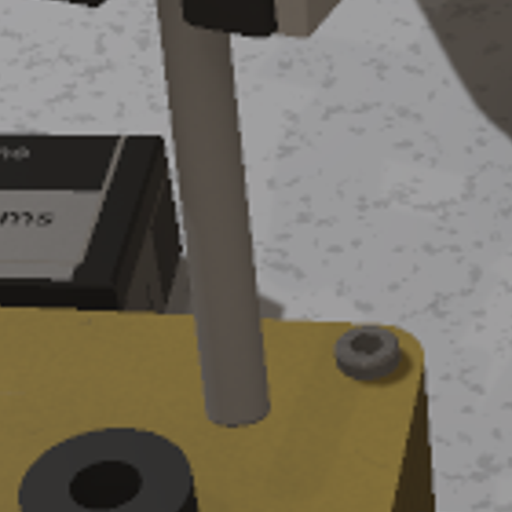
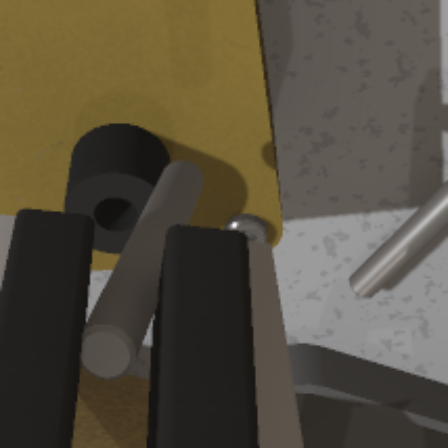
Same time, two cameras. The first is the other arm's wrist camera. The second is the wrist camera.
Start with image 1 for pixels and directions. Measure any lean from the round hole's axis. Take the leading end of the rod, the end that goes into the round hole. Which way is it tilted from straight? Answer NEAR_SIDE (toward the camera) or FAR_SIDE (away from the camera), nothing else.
NEAR_SIDE
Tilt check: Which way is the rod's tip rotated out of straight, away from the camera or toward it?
The tip is rotated 21° toward the camera.
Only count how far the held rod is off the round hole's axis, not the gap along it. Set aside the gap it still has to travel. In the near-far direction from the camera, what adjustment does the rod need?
Move it nearer the camera.
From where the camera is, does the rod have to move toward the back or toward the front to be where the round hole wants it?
front
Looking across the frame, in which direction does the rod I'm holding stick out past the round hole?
To the right.
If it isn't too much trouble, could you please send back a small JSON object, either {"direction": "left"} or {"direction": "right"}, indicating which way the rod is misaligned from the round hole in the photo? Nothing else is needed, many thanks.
{"direction": "right"}
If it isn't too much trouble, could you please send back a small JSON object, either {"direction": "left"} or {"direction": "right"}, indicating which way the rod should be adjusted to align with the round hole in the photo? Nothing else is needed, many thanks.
{"direction": "left"}
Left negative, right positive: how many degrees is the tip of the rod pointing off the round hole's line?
-3°
